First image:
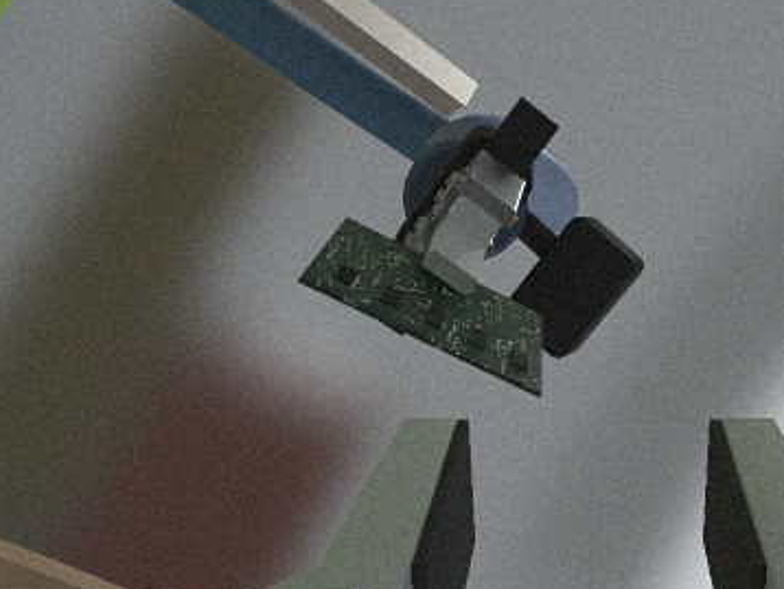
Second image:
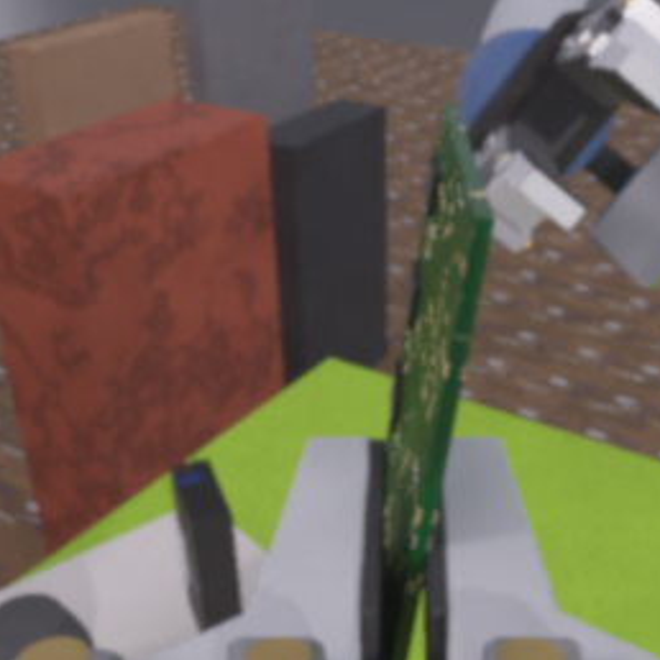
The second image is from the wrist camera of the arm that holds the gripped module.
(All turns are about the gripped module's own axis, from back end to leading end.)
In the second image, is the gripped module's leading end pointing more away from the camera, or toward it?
away
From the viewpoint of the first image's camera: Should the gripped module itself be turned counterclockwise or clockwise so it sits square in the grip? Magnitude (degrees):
clockwise, 9°
